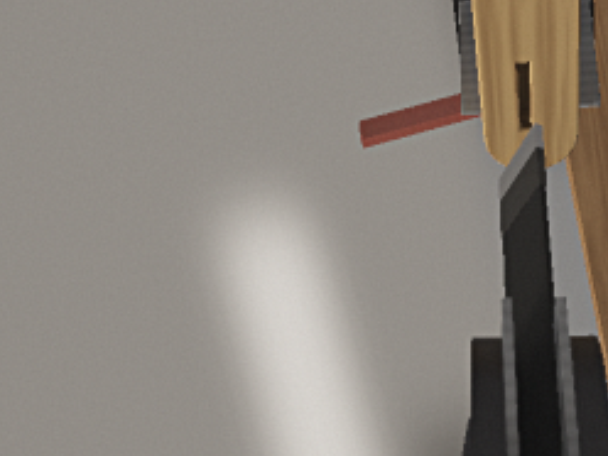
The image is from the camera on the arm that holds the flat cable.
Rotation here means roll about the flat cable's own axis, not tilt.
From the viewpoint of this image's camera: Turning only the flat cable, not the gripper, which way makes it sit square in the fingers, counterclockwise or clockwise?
Counterclockwise
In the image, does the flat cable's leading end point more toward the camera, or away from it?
Away
